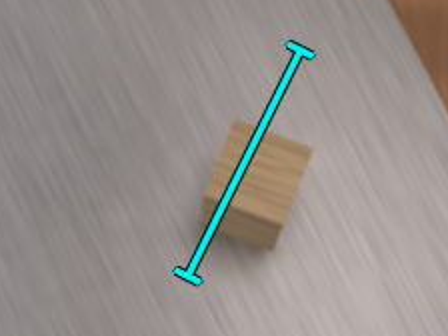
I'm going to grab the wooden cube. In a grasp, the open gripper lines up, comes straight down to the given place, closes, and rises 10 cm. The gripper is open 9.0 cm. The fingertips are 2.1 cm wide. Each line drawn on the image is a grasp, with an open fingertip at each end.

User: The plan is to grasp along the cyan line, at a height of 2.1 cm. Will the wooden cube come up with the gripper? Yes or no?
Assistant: Yes
